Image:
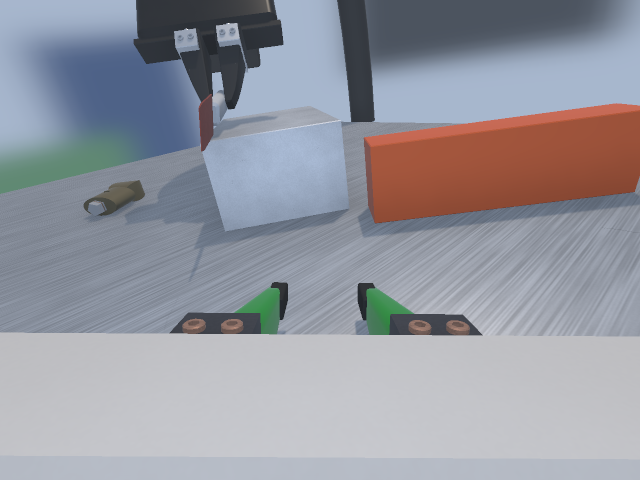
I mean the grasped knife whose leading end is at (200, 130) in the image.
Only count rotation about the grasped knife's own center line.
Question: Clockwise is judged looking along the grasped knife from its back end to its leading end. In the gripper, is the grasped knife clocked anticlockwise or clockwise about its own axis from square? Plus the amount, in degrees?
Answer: Anticlockwise, 14°

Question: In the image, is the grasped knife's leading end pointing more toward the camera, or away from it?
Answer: Toward
